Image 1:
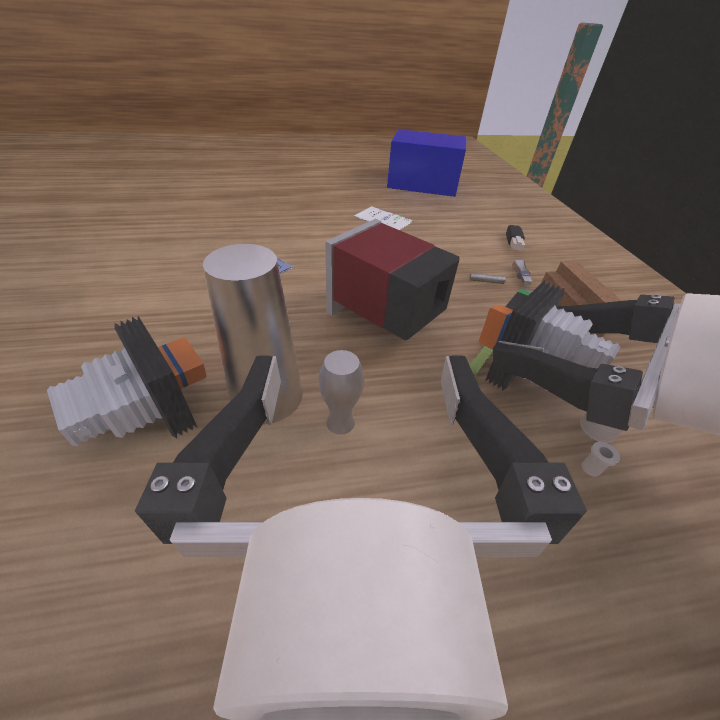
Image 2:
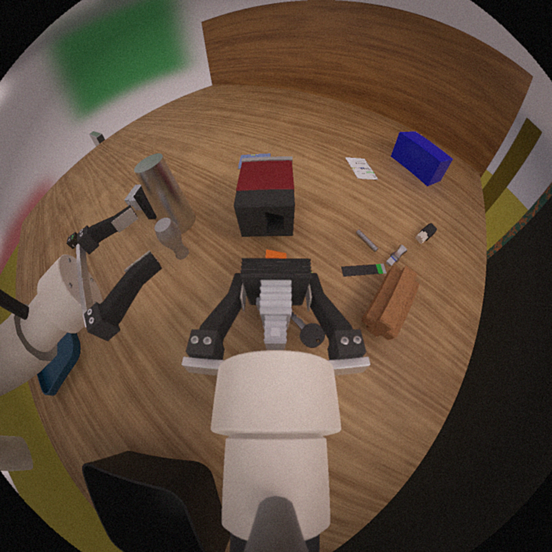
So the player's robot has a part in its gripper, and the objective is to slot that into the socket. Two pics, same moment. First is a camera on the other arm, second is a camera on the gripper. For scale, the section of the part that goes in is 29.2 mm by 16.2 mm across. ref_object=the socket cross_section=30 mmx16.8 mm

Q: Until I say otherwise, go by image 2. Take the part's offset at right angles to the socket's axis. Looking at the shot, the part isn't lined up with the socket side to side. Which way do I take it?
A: Left
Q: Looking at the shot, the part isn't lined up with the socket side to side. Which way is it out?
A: Right
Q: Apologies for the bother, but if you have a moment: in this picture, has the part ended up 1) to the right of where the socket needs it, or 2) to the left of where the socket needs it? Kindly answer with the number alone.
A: 1
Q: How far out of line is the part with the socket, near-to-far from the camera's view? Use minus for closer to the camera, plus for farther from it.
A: +2 mm
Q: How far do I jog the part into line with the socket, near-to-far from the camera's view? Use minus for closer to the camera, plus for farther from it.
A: -2 mm
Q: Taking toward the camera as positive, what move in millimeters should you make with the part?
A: 2 mm
